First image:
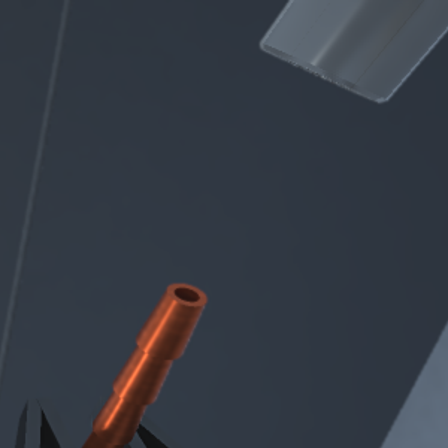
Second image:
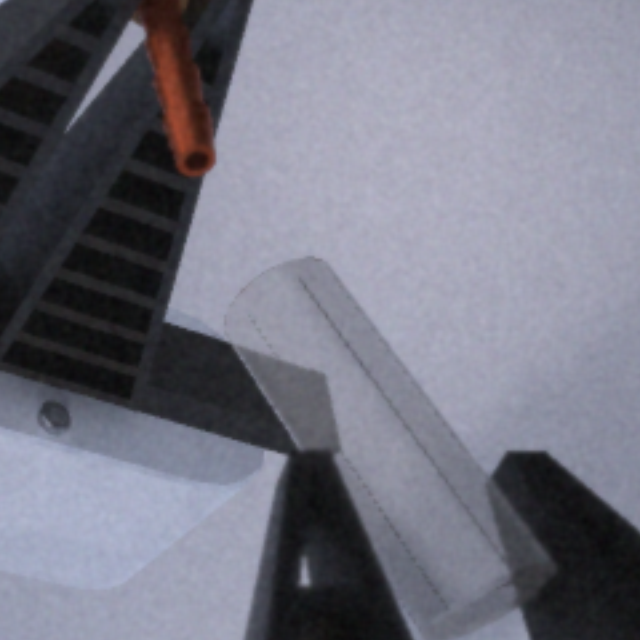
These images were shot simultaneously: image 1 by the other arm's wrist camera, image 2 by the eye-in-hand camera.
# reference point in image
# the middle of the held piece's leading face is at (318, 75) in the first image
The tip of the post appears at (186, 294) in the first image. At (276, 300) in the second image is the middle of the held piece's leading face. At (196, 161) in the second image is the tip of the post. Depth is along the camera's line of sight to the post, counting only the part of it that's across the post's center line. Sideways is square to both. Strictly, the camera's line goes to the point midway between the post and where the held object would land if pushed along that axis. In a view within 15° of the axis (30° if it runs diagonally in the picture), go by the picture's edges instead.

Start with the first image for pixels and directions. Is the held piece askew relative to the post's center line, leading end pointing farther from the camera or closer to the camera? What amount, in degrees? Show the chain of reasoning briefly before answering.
If it were straight, the held piece would be seen about 75° from end-on
It's seen about 91° from end-on
Its back end leans 91 - 75 = 16° farther from the camera, so its leading end points closer to the camera
So: 16° closer

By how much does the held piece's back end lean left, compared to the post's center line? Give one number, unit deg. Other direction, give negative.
-10

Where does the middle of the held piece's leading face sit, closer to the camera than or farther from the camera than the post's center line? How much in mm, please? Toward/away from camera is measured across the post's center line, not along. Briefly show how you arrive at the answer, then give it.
The first image: leading end at (318, 75), post at (186, 294)
The second image: leading end at (276, 300), post at (196, 161)
Let g be the gap along the axis, d the offset away from the first image's camera, and s the offset to the right in the first image
s ≈ 0.7 mm
In the first image it looks 17.9 mm out along the axis: 0.86 g + 0.5 d = 17.9
In the second image it looks 3.5 mm across the axis (right is positive): 0.99 d + 0.1 s = 3.5
Solving: g = 18.8 mm, d = 3.5 mm
So: 3.5 mm farther

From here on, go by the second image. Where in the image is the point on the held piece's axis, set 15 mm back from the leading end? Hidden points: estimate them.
(377, 443)

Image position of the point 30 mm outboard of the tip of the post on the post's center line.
(260, 416)

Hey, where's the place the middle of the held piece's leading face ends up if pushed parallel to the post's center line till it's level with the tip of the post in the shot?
(235, 152)

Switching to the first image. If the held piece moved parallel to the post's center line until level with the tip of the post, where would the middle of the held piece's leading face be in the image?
(203, 280)
